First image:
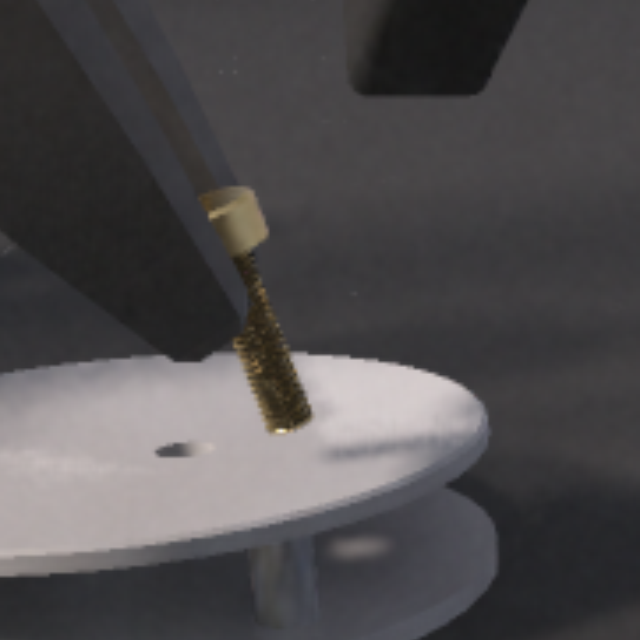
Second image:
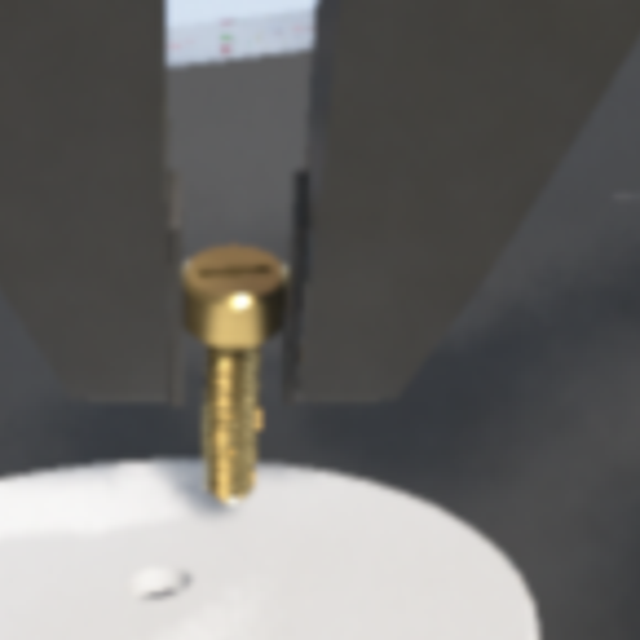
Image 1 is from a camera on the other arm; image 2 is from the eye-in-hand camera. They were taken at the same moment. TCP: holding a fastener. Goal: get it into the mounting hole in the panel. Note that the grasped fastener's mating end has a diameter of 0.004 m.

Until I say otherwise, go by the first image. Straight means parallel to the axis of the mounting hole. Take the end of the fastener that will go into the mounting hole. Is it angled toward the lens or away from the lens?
Away from the lens

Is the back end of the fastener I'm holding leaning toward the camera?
Yes.

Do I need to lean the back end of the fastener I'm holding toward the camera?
No.

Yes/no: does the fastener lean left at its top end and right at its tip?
yes

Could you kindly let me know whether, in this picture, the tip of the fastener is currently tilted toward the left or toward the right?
The tip is tilted toward the right.

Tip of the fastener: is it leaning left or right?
Right.

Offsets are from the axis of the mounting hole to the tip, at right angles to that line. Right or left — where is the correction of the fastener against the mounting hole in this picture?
Left

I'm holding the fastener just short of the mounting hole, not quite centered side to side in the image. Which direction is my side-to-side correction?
Leftward.

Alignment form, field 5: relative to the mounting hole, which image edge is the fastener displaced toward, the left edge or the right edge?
Right edge

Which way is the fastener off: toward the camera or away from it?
Toward the camera, 6.8 mm.

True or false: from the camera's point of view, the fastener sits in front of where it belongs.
True

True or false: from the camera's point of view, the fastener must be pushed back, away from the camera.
True
